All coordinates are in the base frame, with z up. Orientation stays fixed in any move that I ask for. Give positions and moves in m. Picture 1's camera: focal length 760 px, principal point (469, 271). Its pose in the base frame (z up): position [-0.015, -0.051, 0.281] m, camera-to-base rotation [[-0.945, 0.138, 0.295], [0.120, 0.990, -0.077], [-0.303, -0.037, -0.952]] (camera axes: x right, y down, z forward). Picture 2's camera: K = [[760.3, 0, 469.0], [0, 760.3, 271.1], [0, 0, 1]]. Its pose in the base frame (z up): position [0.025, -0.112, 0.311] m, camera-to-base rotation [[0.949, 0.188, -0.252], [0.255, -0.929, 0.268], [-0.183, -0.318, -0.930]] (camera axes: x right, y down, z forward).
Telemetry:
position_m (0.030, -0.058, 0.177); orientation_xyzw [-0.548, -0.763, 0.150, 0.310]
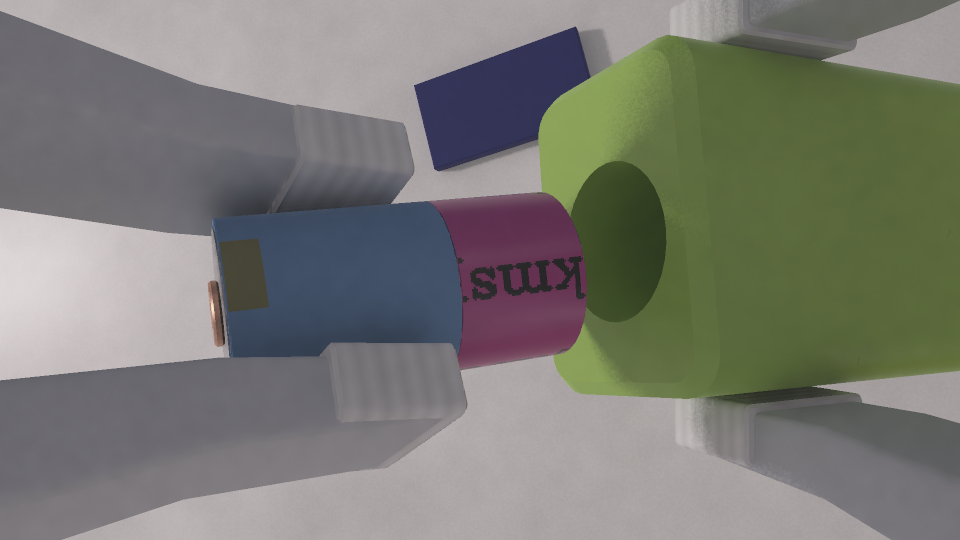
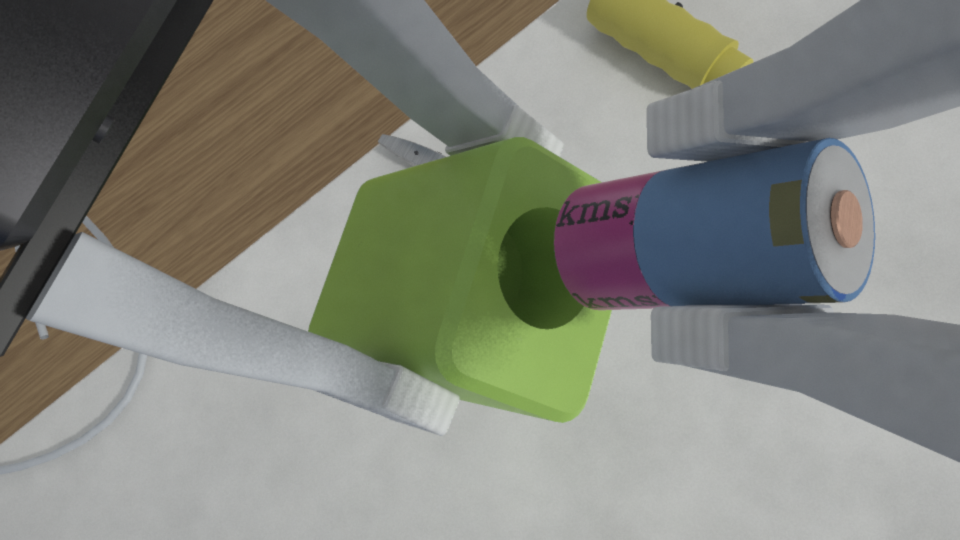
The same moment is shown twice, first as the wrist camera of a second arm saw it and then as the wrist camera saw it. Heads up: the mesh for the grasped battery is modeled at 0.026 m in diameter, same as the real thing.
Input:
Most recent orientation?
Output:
[-0.548, -0.763, 0.150, 0.310]
